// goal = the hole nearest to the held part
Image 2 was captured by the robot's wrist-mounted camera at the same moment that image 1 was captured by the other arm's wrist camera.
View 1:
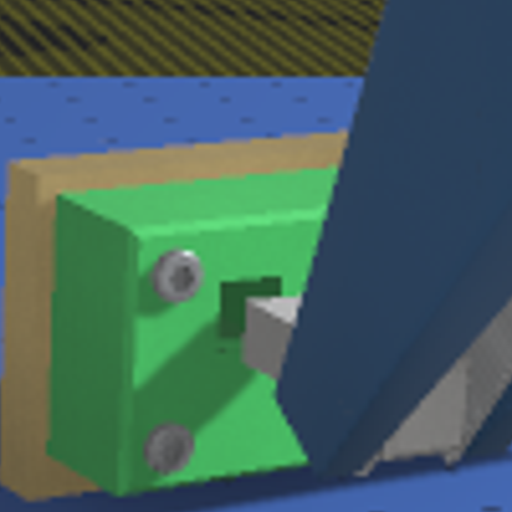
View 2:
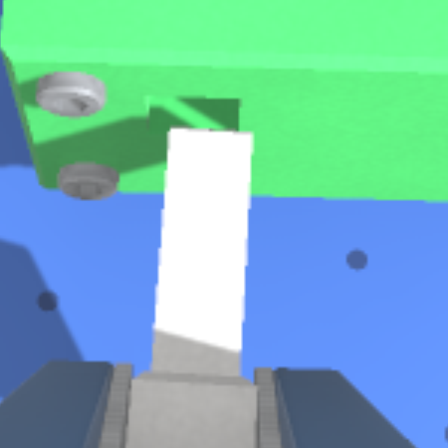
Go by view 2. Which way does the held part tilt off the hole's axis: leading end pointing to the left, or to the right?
Right

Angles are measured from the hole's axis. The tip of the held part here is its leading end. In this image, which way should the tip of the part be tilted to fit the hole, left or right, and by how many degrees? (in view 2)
Left, 1.7 degrees

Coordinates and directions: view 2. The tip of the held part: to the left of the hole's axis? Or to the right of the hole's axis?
Right

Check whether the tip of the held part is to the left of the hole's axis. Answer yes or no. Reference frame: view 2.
No

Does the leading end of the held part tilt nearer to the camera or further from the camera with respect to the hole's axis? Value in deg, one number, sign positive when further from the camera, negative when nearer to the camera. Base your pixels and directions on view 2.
-0.1

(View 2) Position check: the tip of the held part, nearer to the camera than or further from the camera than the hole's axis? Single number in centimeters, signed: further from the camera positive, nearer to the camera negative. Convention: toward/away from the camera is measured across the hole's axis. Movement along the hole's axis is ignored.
0.12

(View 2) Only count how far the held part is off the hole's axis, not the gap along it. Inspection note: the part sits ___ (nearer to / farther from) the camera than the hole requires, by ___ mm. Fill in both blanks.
Farther from, 1.2 mm

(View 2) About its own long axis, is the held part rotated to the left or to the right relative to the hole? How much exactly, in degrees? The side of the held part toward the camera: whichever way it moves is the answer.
1.0° right
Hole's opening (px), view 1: x=249, y=314
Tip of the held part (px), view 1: x=270, y=328
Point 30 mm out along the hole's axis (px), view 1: x=405, y=390
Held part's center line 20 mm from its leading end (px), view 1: x=369, y=379
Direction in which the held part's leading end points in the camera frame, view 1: [-0.56, -0.33, 0.76]
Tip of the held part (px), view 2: x=210, y=143
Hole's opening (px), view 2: x=192, y=116
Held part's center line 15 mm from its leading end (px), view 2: x=199, y=306
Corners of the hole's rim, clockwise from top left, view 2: x=144, y=96, x=240, y=98, x=238, y=136, x=148, y=134
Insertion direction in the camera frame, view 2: [0.03, -0.92, 0.39]
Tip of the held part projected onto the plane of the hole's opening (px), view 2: x=211, y=123
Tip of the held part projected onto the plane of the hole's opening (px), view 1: x=260, y=323
